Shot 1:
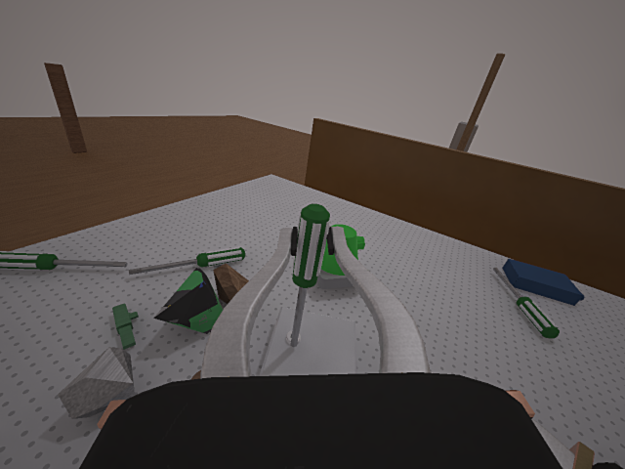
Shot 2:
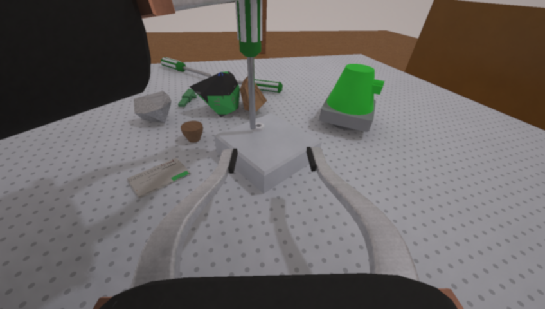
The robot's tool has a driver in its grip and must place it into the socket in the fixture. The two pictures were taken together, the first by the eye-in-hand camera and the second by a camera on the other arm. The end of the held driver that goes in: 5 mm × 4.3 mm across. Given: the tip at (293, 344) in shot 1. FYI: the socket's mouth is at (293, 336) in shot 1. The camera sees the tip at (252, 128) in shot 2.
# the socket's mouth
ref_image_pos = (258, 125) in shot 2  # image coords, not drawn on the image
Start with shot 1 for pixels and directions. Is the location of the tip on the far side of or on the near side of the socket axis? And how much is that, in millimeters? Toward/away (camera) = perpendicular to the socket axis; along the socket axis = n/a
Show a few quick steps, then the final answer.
Shot 1: tip at (293, 344), socket at (293, 336)
Shot 2: tip at (252, 128), socket at (258, 125)
Let g be the gap along the axis, d the offset away from shot 1's camera, and s the offset to the right in shot 1
s ≈ 0.9 mm
In shot 1 it looks -5.6 mm out along the axis: 0.62 g + 0.79 d = -5.6
In shot 2 it looks -2.7 mm out along the axis: 0.86 g + 0.35 d - 0.37 s = -2.7
Solving: g = 0.2 mm, d = -7.2 mm
=> 7.2 mm to the near side
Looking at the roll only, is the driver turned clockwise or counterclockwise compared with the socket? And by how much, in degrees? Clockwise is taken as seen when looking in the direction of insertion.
Hard to tell from this view: somewhere between 14° clockwise and 27° counterclockwise. A closer look or another angle would help.
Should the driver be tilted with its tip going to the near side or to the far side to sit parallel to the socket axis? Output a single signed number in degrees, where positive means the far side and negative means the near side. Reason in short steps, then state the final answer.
Tip at (293, 344)
50 mm back along its center line: (302, 294)
If it were straight, that would be at (302, 292)
The difference has a component of 1.3 px to the near side
At about 1.14 px/mm, that's 1.3 / 1.14 = 1.1 mm
Its tail end leans asin(1.1 / 50) = 1° that way, so its tip points to the far side
=> -1
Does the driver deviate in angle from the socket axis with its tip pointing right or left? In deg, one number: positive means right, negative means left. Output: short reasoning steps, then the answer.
Tip at (293, 344)
50 mm back along its center line: (302, 294)
If it were straight, that would be at (302, 292)
The difference has a component of 0.3 px left
At about 1.62 px/mm, that's 0.3 / 1.62 = 0.2 mm
Its tail end leans asin(0.2 / 50) = 0° that way
=> 0
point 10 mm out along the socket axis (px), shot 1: (295, 326)
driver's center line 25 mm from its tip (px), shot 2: (252, 101)
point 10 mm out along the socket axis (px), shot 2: (258, 115)
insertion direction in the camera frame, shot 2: [-0.05, 0.79, 0.62]
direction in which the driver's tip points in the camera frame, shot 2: [-0.03, 0.78, 0.63]
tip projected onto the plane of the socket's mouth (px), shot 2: (252, 128)
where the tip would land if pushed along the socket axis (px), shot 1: (293, 344)
